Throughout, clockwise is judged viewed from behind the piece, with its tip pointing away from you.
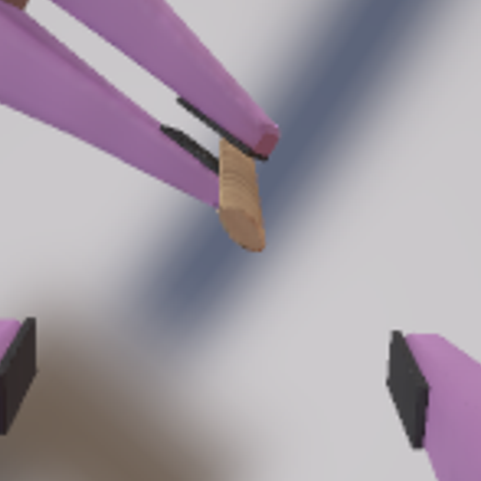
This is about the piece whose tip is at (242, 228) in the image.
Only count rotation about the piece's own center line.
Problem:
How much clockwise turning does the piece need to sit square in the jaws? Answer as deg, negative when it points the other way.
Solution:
16
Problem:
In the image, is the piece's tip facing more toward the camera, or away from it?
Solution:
Toward
